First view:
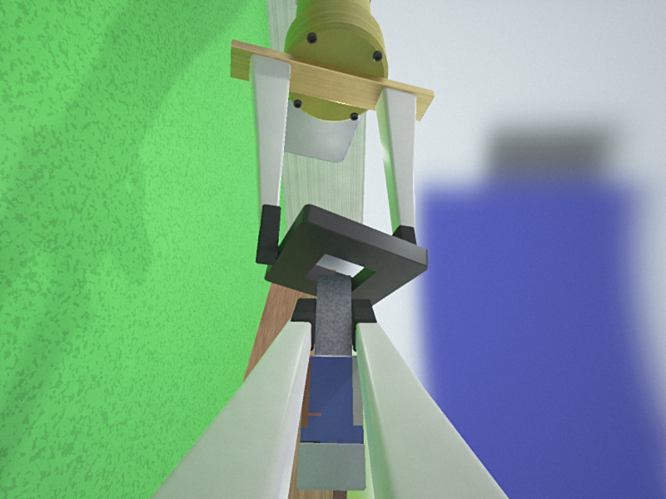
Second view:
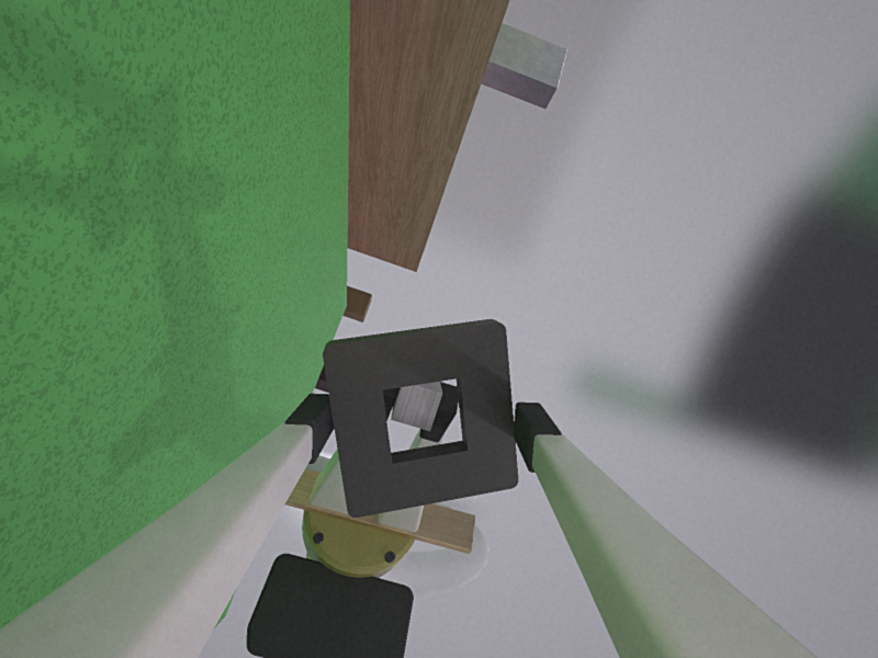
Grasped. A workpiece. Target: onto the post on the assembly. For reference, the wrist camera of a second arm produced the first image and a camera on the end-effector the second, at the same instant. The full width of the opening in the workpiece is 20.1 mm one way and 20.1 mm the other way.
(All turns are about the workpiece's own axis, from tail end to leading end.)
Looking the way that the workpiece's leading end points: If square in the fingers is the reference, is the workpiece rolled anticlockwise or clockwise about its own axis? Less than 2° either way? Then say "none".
anticlockwise
